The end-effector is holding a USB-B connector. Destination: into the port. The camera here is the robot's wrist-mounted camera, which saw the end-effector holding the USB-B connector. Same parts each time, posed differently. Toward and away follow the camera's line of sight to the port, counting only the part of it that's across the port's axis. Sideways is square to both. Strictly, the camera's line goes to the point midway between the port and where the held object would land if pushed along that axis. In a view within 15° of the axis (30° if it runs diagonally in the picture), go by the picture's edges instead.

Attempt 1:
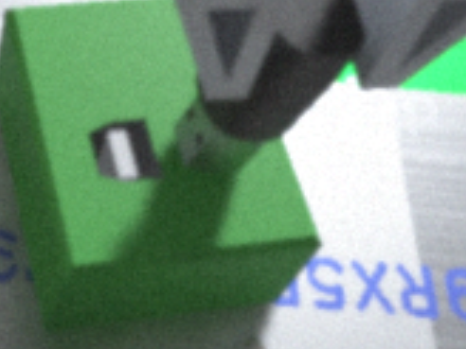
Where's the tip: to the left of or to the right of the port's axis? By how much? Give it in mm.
8.7 mm right
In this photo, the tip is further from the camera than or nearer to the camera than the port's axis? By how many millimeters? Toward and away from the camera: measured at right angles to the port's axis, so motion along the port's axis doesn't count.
5.3 mm further
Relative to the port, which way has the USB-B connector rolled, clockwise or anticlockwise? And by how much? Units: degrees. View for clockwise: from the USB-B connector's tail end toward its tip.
1° anticlockwise
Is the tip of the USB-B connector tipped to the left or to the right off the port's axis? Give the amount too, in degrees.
8° left
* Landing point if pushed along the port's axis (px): (202, 148)

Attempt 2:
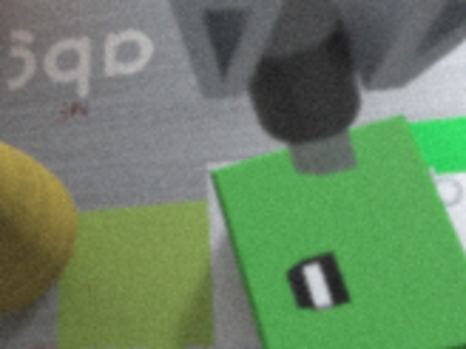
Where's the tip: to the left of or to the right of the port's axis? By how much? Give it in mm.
5.9 mm right
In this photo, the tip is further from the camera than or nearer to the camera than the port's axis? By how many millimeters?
0.5 mm further
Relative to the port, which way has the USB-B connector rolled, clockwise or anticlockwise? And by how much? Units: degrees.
4° clockwise
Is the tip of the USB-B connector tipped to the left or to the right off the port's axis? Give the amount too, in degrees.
0°
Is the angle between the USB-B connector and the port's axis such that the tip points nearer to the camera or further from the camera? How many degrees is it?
0°
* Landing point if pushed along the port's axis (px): (354, 271)

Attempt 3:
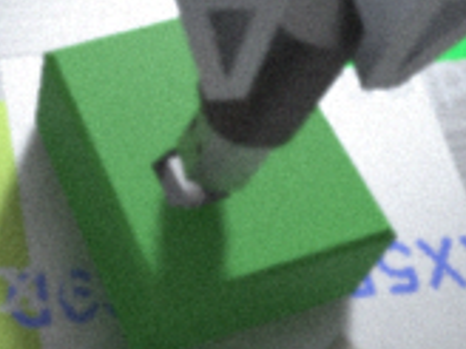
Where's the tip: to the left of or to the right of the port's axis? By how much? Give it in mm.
1.5 mm right
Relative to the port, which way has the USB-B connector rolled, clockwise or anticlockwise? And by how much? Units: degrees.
14° clockwise
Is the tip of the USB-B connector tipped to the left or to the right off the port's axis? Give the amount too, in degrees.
8° left
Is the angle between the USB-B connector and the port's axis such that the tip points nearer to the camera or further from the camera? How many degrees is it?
10° nearer
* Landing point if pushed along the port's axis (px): (201, 177)

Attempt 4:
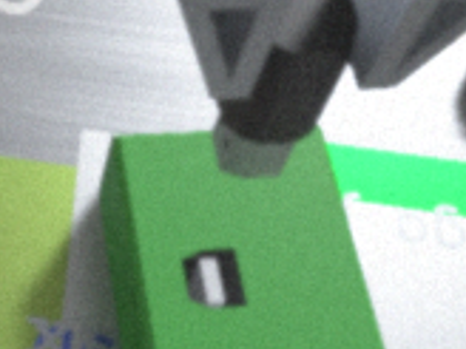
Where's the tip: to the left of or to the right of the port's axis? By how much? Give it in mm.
3.4 mm left
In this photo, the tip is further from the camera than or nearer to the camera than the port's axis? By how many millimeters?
6.3 mm further
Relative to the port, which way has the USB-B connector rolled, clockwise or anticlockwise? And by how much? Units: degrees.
0°
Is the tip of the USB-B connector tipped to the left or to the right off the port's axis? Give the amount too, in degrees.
0°
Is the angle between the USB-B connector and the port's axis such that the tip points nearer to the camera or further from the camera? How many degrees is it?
0°
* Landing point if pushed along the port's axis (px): (207, 230)

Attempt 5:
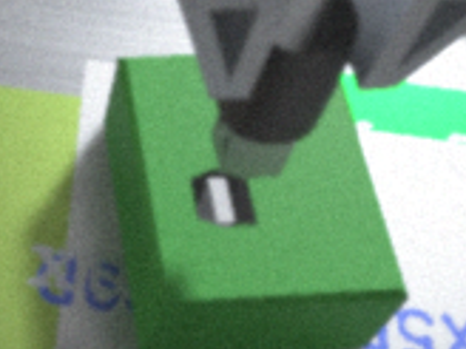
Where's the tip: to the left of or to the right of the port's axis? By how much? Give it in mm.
0.0 mm
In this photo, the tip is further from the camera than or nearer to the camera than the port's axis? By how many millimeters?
0.0 mm
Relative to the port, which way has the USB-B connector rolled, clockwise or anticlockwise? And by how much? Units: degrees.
0°
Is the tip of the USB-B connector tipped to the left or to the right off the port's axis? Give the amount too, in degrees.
0°
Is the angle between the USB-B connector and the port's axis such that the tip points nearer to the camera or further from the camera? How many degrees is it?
0°
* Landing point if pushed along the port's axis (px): (222, 197)

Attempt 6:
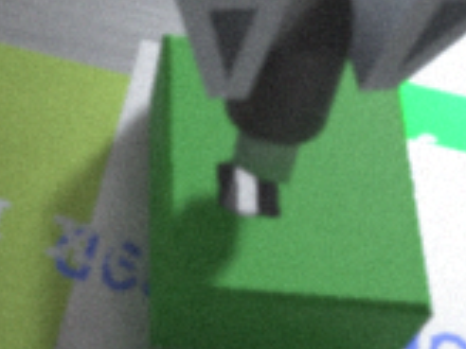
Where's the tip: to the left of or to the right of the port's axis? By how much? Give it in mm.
0.3 mm right
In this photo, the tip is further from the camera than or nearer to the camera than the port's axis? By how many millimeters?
1.7 mm further
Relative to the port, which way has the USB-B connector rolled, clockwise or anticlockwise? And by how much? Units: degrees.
12° clockwise
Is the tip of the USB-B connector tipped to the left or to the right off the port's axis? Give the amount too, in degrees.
3° right
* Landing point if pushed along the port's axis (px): (254, 176)
